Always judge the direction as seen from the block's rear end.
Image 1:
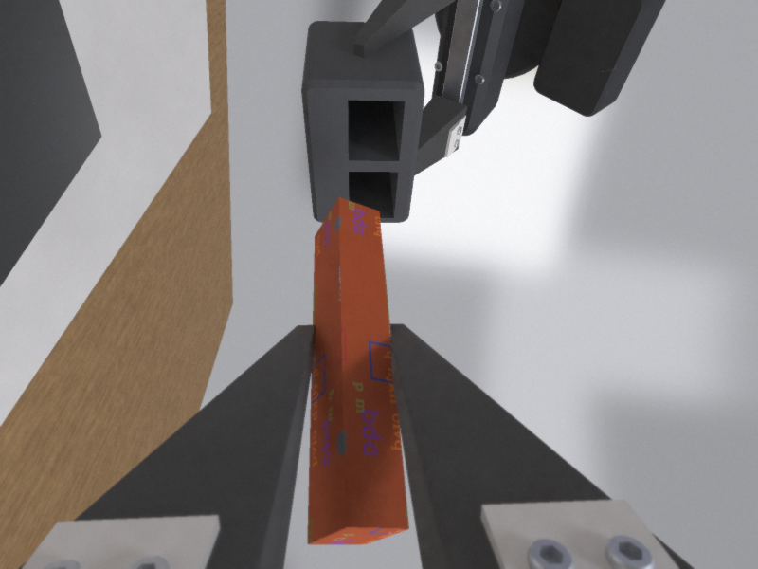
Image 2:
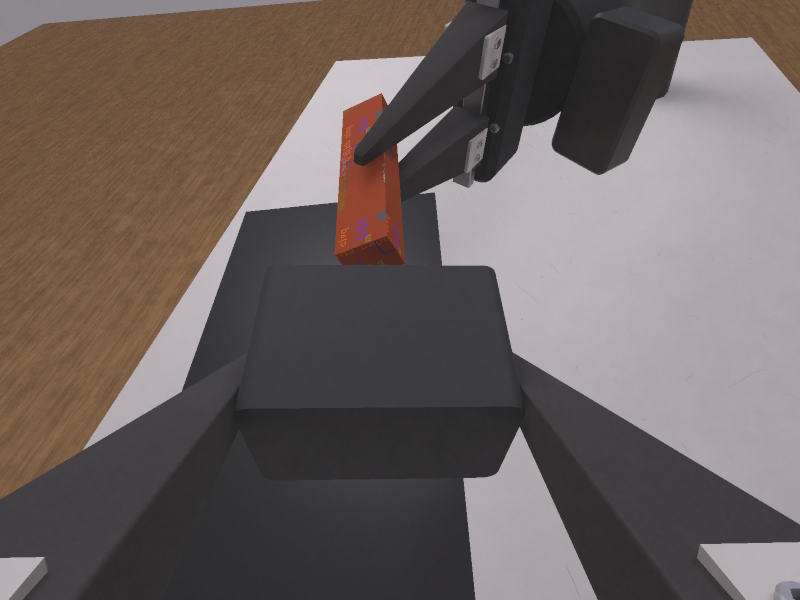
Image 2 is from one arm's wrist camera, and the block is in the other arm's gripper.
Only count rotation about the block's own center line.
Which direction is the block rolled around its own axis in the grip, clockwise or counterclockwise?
Clockwise
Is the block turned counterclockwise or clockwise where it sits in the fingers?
Clockwise
